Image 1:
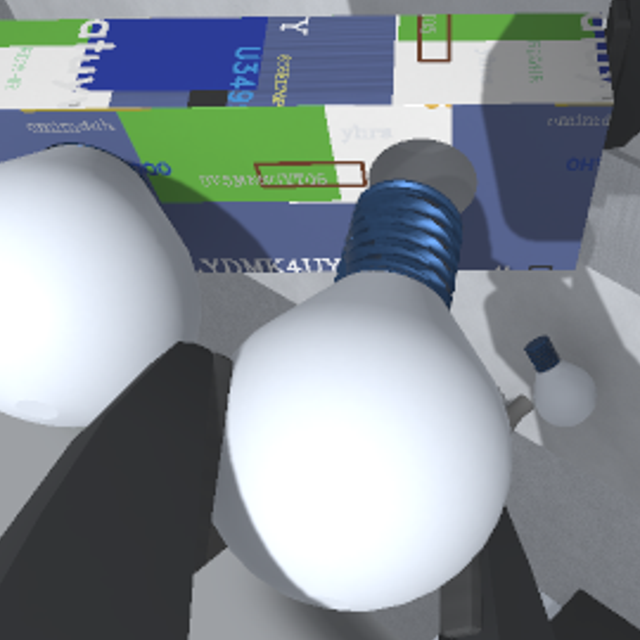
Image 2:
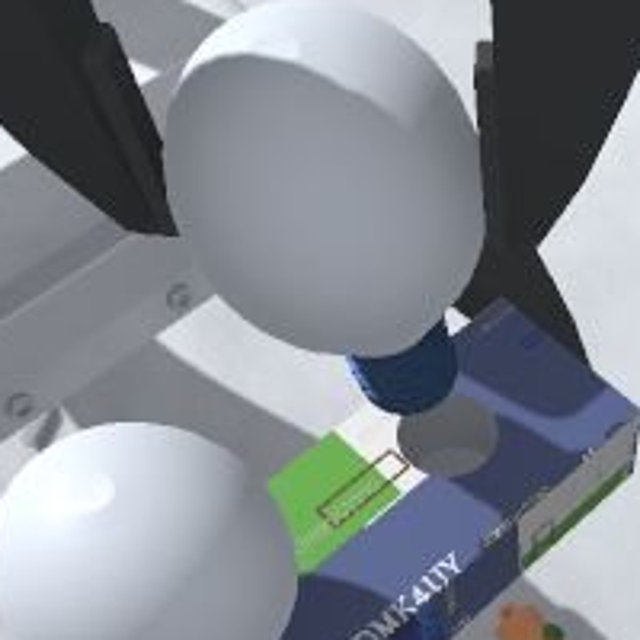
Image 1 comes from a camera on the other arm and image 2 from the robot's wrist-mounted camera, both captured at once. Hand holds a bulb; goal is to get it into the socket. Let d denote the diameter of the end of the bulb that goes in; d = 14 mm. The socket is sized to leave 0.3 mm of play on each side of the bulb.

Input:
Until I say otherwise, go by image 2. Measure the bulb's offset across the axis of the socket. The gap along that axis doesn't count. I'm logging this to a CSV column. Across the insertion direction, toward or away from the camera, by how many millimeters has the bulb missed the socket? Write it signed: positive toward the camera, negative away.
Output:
-2.9
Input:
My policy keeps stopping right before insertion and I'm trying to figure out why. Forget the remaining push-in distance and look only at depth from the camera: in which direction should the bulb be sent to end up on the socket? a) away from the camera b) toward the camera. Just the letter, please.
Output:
b
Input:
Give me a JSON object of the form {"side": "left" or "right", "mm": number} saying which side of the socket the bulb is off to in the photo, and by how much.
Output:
{"side": "left", "mm": 3.6}
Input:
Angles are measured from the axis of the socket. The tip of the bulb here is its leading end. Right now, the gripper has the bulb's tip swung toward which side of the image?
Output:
Right
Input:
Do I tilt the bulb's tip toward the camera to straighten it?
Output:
Yes.
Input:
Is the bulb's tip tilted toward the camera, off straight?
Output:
No.
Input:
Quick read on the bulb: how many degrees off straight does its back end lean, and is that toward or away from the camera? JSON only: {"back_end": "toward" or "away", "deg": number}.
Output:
{"back_end": "toward", "deg": 4}
